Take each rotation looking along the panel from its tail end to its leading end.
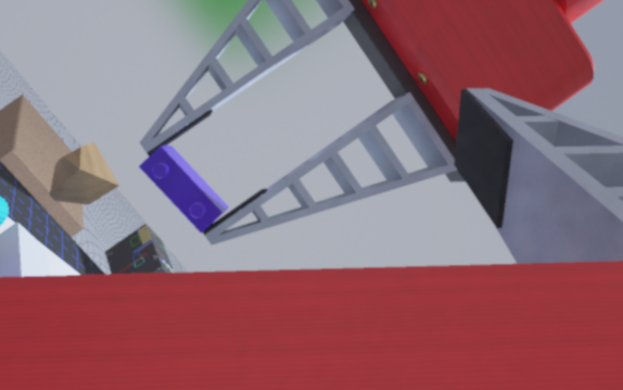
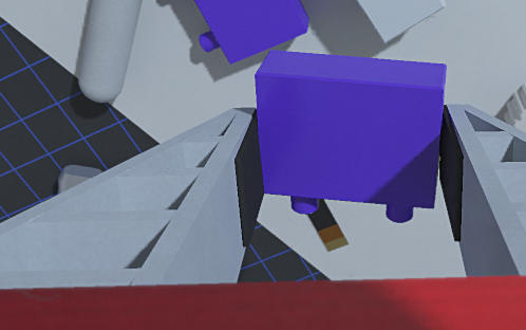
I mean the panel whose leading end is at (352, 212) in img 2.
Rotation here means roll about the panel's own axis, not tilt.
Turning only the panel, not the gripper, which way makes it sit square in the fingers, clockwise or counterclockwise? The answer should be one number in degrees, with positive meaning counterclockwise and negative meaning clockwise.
8
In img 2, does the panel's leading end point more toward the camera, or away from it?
Away
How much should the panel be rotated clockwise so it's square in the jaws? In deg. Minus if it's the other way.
-8
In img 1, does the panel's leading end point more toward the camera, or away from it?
Toward
